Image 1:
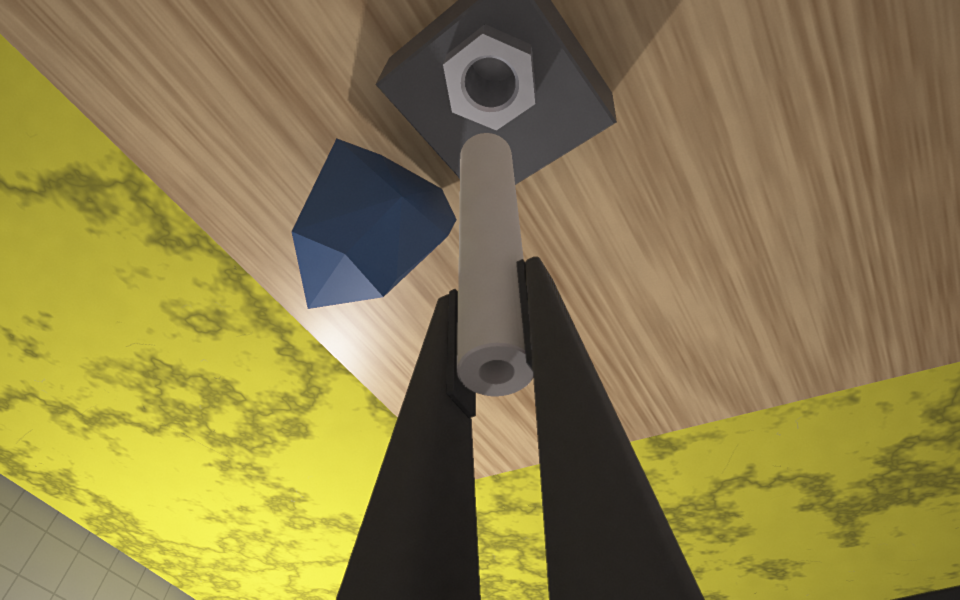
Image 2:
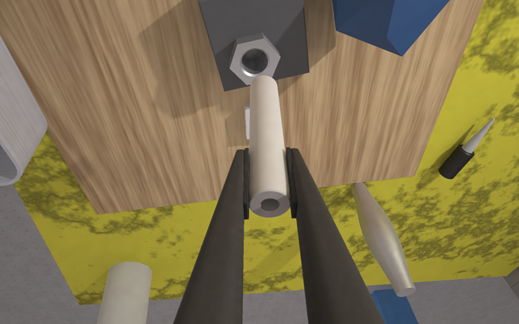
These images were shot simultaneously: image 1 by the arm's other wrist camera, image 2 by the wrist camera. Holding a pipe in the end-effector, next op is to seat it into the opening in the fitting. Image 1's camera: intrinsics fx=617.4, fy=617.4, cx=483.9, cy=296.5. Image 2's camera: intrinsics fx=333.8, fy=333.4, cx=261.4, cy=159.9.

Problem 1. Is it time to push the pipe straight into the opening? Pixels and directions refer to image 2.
No. Swing the pipe's tail end 5 degrees right and 3 degrees away from the camera, pivoting on its tip. Move the pipe 1 mm left and 5 mm away from the camera. Then push it straight in.
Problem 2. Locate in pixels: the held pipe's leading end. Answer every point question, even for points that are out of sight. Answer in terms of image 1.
[486, 156]
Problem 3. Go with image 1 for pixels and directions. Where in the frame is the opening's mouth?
[489, 84]
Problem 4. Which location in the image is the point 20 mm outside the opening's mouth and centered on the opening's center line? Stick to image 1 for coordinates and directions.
[484, 110]
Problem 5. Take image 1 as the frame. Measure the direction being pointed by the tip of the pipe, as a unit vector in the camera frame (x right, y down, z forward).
[-0.02, -0.66, 0.75]
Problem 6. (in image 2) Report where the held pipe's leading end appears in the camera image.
[263, 88]
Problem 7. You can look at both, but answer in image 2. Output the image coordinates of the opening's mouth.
[255, 62]
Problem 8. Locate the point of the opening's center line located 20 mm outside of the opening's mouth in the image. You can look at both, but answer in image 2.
[258, 78]
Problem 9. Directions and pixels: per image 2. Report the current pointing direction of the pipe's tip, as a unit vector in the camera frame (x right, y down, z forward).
[-0.02, -0.66, 0.75]
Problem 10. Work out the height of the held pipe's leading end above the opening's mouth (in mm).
41 mm
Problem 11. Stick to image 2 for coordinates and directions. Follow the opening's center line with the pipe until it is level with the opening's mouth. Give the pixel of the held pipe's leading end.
[255, 55]
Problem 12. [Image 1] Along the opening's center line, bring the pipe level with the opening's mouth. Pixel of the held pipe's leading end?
[495, 97]
